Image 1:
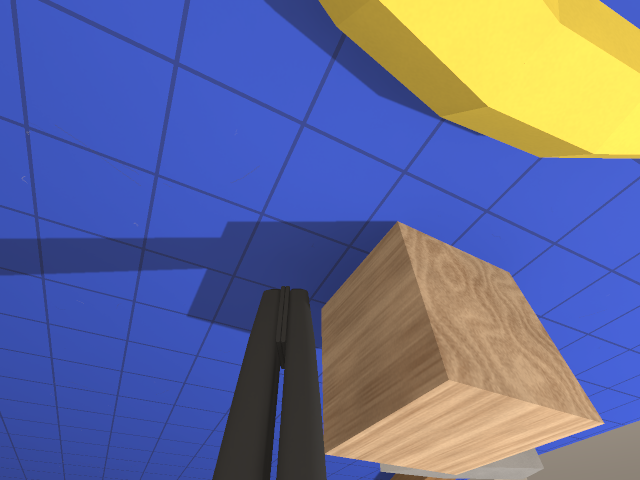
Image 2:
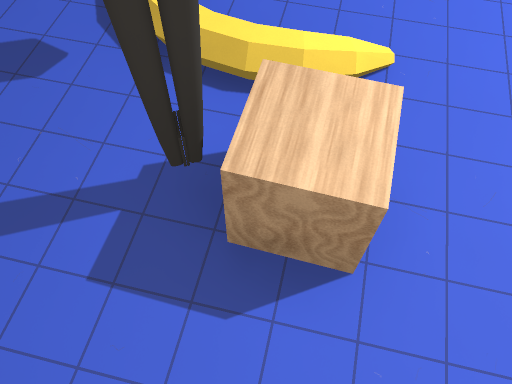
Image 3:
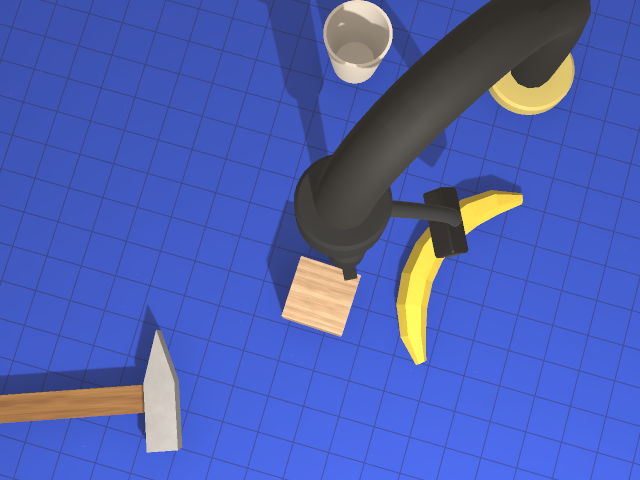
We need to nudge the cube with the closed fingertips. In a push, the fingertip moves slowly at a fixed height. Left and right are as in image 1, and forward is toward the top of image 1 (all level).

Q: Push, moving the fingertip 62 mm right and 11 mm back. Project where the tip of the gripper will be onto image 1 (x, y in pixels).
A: (456, 317)

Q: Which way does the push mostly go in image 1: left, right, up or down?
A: right

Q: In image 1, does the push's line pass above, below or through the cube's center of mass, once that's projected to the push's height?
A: Above it

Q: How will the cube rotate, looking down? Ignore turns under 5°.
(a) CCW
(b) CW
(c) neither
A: b

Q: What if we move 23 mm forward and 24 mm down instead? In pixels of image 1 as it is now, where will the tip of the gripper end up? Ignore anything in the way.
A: (287, 205)

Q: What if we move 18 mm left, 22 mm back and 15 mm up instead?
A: (238, 372)

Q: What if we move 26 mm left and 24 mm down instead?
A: (227, 253)

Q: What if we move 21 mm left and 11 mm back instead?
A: (232, 320)

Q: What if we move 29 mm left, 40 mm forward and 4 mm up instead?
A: (162, 215)

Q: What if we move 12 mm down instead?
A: (289, 276)
